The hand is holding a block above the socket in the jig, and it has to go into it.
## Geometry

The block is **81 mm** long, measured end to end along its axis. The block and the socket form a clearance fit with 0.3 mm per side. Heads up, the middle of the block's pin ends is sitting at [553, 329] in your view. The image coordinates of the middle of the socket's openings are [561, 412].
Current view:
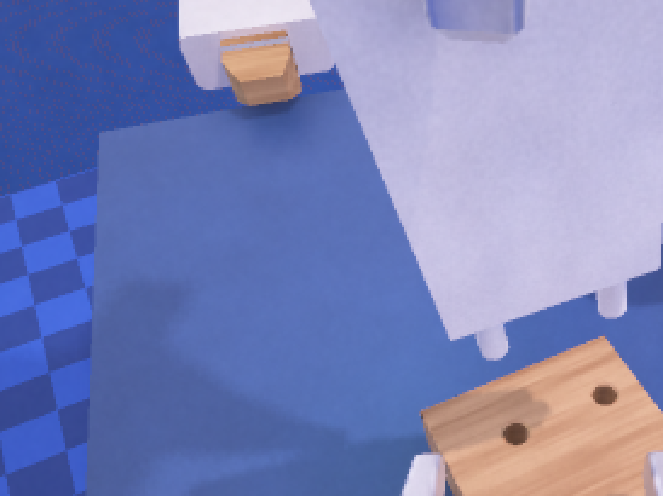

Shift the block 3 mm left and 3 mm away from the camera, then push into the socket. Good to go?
No. That move goes the wrong way. Tilt the block's upper end 7° right and 4° away from the camera, pivoting on its tip. Turn it 10° counterclockwise, as seen from its upper end. Move the block 3 mm right and 3 mm away from the camera. Then guide it straight in.
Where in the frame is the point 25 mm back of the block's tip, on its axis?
[538, 241]
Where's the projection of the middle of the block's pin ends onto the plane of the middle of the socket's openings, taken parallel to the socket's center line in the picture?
[550, 420]
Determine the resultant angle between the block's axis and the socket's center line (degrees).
9
